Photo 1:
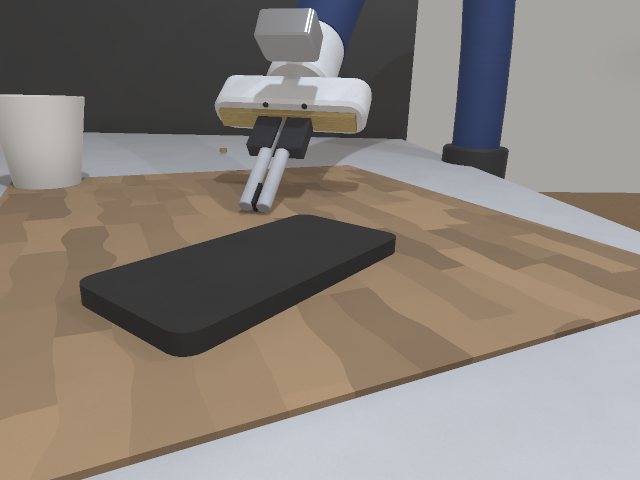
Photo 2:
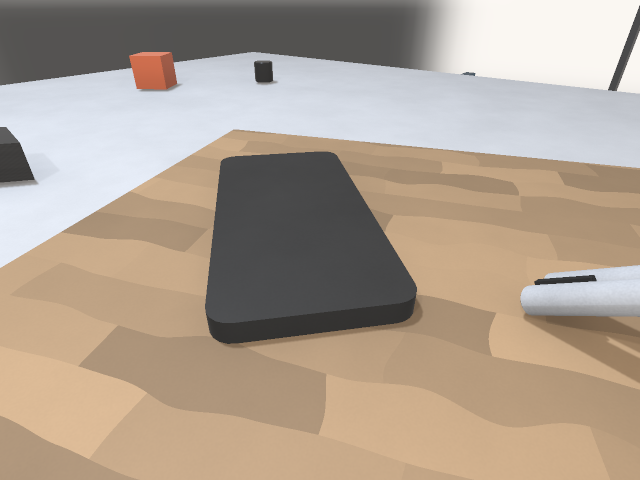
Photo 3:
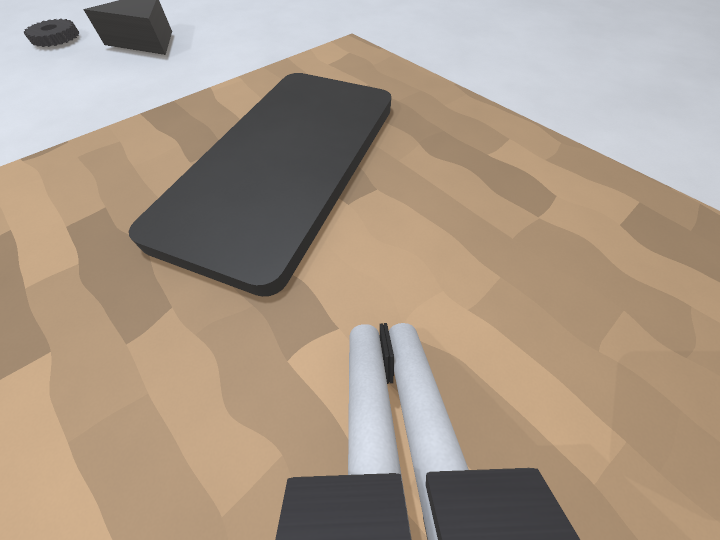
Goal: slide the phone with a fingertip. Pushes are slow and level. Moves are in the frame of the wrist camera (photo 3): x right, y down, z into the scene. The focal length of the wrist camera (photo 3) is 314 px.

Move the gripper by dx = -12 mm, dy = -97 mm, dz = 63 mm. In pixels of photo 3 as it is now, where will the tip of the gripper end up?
(353, 142)

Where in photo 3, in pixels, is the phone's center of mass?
(285, 157)

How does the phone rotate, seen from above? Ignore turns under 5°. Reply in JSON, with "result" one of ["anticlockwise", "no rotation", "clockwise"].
{"result": "anticlockwise"}
